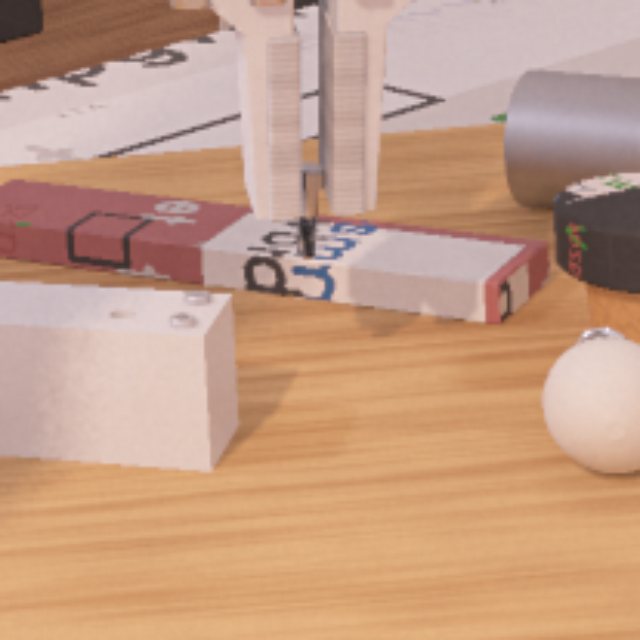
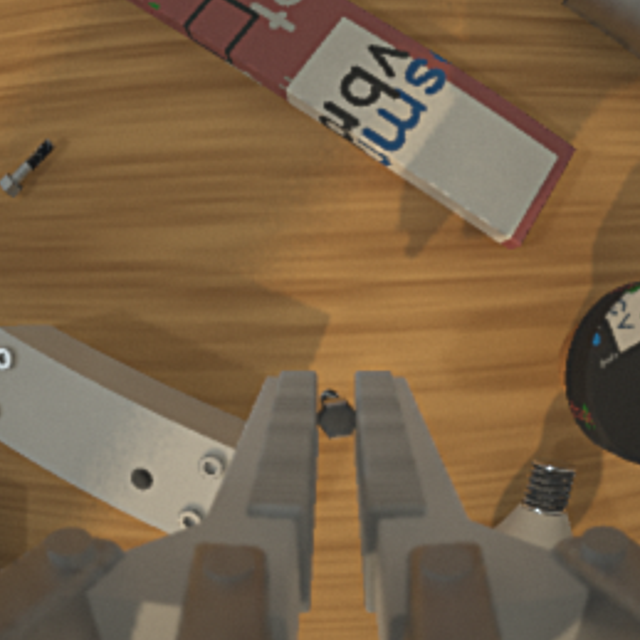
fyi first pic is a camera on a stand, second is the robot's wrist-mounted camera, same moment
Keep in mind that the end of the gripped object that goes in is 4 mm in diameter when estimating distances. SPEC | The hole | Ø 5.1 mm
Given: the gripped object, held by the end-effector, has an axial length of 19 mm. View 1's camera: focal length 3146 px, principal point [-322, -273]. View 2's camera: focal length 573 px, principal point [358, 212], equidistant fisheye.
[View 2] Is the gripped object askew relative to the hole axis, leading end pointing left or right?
Left
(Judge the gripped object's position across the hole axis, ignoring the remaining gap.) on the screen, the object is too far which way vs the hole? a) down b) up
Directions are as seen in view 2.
b
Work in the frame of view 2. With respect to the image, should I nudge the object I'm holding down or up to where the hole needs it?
down
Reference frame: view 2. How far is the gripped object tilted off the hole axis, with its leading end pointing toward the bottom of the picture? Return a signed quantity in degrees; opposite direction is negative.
-3
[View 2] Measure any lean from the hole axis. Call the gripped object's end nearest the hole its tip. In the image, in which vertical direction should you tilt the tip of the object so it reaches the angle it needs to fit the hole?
Down
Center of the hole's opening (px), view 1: [122, 314]
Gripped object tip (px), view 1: [306, 256]
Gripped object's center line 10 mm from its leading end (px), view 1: [308, 209]
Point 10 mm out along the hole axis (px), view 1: [119, 266]
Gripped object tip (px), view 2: [329, 398]
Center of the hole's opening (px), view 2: [141, 479]
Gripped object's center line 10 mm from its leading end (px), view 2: [333, 409]
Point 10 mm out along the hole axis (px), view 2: [125, 492]
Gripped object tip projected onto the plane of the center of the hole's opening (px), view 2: [329, 396]
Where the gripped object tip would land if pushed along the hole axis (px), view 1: [306, 267]
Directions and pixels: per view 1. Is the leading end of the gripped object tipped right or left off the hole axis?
Left
